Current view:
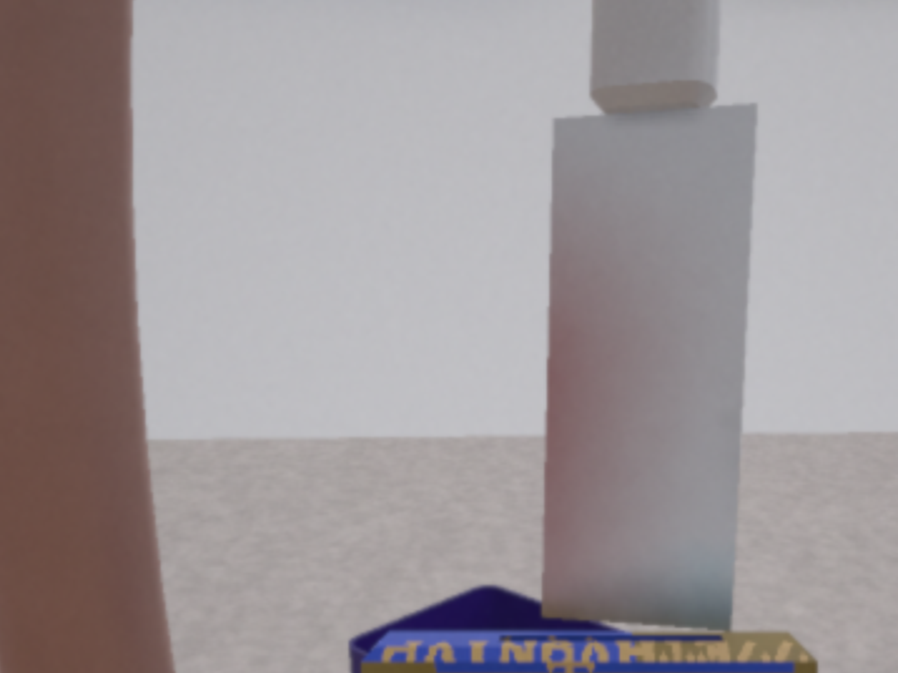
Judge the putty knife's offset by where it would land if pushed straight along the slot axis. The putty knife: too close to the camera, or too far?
Too far

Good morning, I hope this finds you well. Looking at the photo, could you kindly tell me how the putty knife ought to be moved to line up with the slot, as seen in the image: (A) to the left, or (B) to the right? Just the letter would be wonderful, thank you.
A

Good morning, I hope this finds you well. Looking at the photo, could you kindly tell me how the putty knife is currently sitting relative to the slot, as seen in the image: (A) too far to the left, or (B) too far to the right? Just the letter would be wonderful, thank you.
B

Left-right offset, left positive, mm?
-3 mm

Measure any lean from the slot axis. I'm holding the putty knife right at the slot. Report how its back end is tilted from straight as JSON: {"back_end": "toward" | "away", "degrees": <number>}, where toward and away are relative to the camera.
{"back_end": "away", "degrees": 2.3}

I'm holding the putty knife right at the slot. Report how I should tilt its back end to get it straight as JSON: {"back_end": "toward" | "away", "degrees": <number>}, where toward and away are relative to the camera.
{"back_end": "toward", "degrees": 2.3}

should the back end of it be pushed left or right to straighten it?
left

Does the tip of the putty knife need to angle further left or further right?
Further right

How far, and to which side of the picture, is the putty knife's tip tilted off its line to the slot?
1.5° to the left
